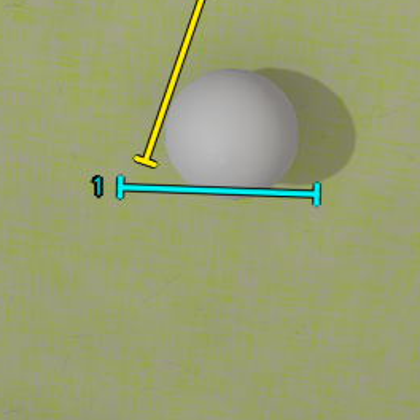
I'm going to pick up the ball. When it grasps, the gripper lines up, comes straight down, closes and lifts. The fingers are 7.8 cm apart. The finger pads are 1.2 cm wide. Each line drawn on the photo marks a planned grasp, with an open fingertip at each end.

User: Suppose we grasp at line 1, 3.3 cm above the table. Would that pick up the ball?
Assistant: No
